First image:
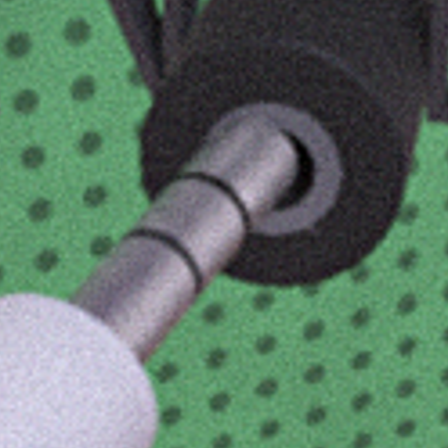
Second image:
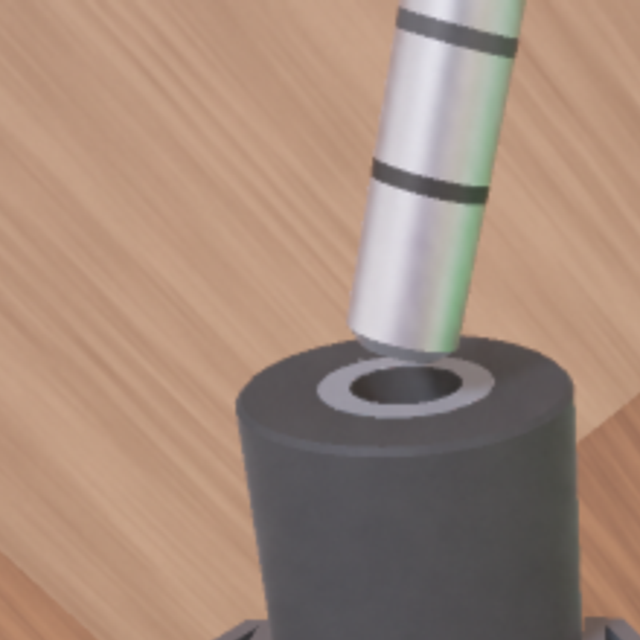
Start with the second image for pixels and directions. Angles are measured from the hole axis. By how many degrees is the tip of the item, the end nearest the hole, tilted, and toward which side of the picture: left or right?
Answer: 15° to the left
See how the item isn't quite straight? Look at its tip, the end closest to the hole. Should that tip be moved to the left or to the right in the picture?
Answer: Right
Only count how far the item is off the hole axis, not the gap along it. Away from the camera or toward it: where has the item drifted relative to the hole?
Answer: Toward it
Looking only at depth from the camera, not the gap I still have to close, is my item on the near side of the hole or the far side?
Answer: It's on the near side.
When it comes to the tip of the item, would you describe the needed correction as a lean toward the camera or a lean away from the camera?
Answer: Away
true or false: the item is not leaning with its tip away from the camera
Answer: true
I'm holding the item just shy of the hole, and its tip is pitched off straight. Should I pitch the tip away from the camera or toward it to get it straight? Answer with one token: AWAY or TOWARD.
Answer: AWAY
